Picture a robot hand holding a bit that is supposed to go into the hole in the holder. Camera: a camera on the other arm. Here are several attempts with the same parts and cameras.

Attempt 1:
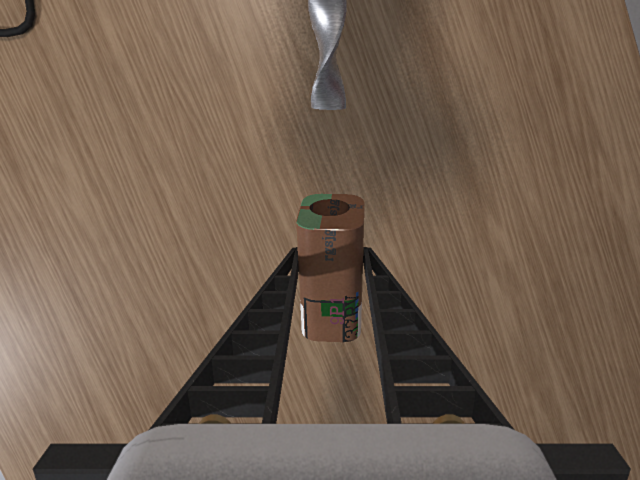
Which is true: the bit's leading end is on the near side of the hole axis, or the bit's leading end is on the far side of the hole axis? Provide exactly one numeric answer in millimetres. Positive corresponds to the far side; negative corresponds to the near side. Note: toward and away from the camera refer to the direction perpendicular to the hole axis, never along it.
0
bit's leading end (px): (328, 107)
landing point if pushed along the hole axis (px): (329, 207)

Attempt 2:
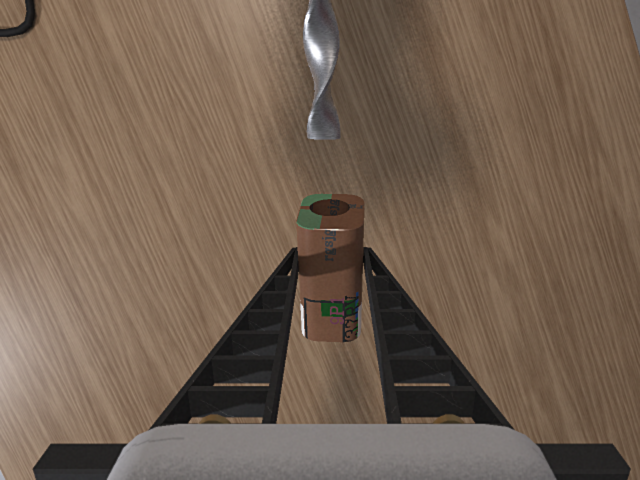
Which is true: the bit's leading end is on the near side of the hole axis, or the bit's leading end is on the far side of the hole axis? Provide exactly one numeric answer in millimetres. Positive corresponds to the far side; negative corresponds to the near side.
1
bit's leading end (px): (323, 137)
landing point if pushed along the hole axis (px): (325, 206)

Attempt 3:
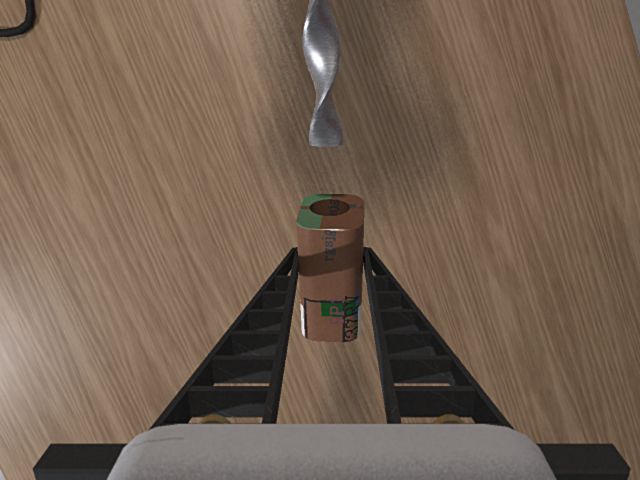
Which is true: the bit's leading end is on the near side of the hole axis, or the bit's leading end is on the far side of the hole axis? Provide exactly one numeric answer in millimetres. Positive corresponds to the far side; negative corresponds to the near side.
-3
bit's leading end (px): (326, 144)
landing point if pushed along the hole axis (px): (327, 210)

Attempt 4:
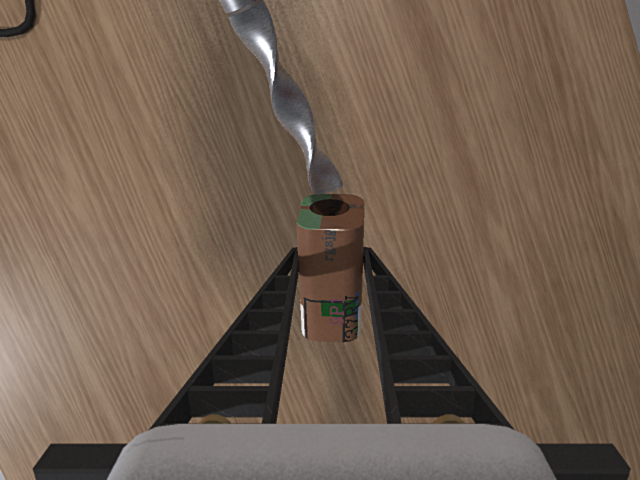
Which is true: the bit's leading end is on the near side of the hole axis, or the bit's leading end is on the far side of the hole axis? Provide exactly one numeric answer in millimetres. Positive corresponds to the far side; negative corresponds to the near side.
2
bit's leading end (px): (328, 188)
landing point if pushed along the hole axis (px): (328, 205)

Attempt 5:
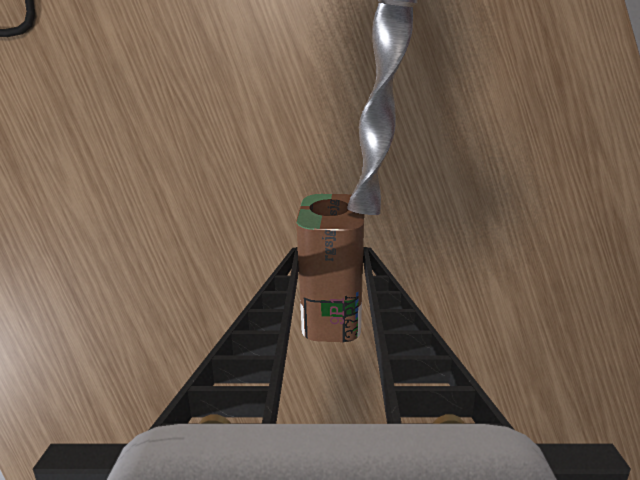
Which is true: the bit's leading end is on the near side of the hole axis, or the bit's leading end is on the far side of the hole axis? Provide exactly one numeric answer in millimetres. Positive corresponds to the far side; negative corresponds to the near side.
-8
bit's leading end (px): (363, 211)
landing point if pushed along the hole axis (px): (363, 217)
